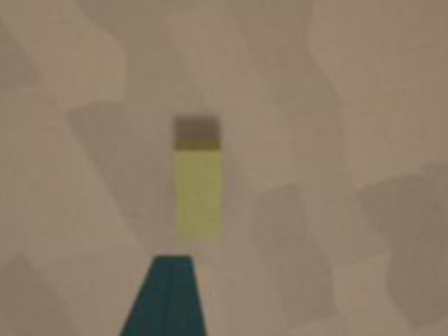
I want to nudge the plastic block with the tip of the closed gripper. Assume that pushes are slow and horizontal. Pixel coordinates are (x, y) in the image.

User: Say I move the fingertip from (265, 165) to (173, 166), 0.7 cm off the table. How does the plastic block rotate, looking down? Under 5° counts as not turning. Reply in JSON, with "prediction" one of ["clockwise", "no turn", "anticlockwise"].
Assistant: {"prediction": "anticlockwise"}
